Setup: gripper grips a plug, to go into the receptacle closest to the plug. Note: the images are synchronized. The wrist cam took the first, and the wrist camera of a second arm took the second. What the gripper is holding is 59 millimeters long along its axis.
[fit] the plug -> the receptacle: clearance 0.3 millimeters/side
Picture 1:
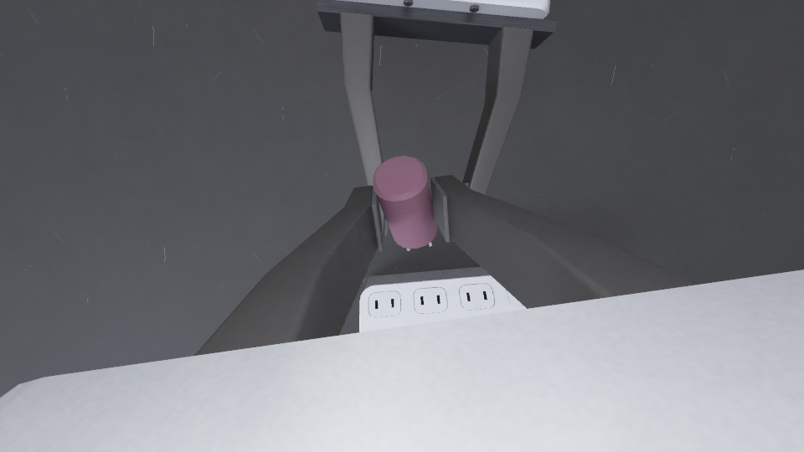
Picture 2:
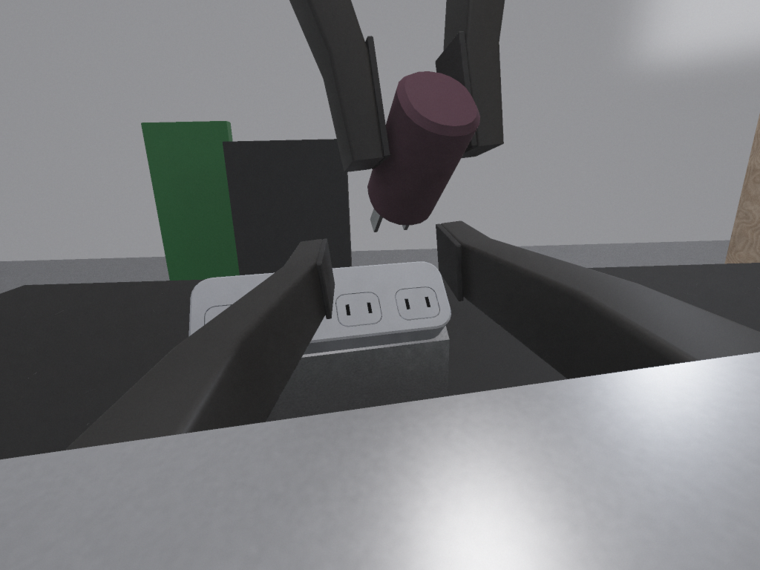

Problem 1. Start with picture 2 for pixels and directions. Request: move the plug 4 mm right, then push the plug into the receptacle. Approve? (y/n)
No. That move goes the wrong way. Tilt the plug's rear end 4.9° left, pivoting on its tip. Turn it 4.4° clockwise, as seen from its rear end. Move the plug 4 mm left. Then push it straight in.
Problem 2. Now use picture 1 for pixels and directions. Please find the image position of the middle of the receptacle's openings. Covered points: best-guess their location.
(430, 300)
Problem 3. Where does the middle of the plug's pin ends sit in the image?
(419, 244)
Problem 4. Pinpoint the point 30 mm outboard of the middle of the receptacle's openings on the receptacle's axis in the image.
(428, 283)
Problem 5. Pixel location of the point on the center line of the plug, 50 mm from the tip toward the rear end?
(402, 187)
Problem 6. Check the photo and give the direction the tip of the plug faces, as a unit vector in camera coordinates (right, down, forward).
[0.19, 0.55, 0.81]
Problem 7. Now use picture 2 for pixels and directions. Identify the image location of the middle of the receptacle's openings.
(358, 308)
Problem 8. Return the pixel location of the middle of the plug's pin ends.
(388, 225)
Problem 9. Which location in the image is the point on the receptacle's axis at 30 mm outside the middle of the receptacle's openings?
(364, 284)
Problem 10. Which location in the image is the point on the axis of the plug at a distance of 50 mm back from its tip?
(430, 123)
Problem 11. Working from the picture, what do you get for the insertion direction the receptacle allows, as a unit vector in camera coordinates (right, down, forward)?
[-0.14, 0.47, 0.87]
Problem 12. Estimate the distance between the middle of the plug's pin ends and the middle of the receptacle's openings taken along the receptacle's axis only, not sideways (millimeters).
82 mm
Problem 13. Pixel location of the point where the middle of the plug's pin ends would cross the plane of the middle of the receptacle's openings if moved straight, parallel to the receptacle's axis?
(365, 310)
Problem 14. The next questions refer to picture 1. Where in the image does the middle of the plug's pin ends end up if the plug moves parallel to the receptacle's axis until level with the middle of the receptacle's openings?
(425, 299)
